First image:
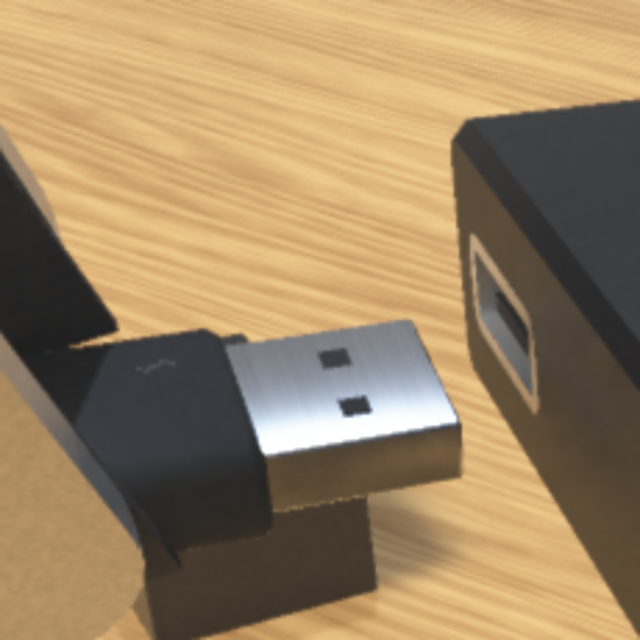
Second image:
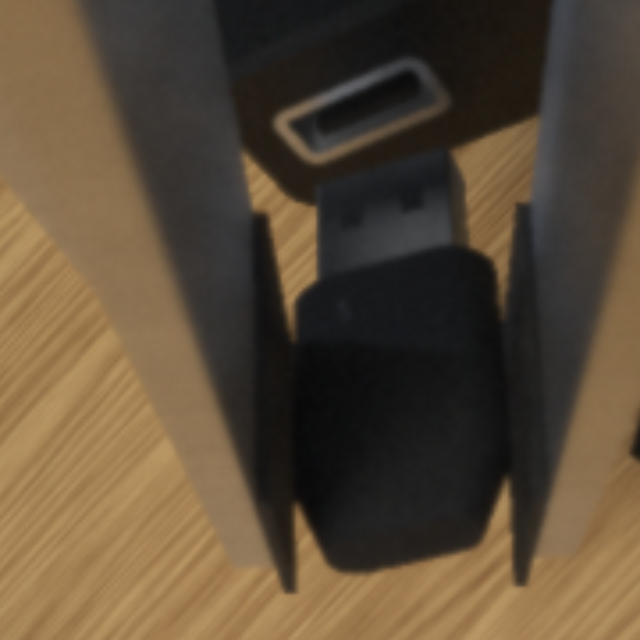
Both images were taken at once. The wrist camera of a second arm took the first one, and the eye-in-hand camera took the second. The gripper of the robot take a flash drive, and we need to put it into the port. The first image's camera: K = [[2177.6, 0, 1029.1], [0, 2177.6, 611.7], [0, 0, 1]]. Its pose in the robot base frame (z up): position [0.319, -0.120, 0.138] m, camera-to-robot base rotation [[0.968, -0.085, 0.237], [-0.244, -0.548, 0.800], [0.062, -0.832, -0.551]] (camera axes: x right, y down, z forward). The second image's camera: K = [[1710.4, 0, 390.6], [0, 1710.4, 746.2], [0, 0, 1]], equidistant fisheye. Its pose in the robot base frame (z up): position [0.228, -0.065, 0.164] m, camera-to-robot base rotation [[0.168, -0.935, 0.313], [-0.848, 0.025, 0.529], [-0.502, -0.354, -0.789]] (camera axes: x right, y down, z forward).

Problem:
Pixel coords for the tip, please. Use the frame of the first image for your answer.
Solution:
(438, 396)
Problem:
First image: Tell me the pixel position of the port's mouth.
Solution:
(503, 321)
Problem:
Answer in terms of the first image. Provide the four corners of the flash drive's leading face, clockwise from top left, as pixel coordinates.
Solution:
(411, 316), (462, 422), (465, 479), (415, 372)
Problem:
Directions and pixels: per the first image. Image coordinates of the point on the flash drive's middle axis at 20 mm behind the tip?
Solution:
(106, 451)
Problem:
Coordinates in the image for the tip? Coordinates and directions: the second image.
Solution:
(390, 180)
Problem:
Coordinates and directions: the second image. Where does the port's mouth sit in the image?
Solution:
(362, 111)
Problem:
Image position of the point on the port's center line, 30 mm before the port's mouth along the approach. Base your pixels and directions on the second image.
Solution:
(368, 388)
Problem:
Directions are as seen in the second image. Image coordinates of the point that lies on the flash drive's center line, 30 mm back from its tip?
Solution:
(401, 467)
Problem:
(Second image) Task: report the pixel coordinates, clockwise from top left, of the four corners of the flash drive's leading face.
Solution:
(315, 183), (447, 144), (465, 178), (335, 215)
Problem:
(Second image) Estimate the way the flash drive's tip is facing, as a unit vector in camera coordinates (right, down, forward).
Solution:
[-0.03, -0.91, 0.42]
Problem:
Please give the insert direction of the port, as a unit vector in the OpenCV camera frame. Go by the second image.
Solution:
[-0.03, -0.91, 0.42]
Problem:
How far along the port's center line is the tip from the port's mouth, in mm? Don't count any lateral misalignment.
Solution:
4.6 mm
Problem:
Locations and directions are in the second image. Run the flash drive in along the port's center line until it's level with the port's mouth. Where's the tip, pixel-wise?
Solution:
(389, 143)
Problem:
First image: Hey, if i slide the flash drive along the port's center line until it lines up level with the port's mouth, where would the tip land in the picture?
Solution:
(508, 384)
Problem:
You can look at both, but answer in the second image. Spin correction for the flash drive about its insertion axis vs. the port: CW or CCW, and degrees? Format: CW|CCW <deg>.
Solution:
CCW 9
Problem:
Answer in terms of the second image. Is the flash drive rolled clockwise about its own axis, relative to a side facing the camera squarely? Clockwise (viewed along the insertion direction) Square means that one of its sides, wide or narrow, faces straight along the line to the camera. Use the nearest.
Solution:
no
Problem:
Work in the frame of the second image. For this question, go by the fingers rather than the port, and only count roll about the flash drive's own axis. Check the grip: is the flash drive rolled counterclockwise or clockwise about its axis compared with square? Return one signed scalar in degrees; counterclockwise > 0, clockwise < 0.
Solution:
20
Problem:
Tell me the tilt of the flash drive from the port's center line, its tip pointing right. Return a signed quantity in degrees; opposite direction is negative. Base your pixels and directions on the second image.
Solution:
0
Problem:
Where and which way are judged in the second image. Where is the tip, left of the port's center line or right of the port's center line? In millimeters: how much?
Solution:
right, 2.2 mm
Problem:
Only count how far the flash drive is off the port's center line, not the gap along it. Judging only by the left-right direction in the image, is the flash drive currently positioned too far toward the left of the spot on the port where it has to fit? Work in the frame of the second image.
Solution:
No
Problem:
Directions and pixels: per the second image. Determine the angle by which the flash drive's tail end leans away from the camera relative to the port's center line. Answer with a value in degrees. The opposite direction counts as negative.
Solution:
0
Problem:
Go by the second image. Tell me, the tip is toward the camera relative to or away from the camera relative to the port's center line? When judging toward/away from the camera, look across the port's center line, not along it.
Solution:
away
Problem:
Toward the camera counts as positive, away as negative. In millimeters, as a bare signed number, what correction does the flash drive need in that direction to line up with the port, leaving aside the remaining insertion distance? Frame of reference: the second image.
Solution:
3.9
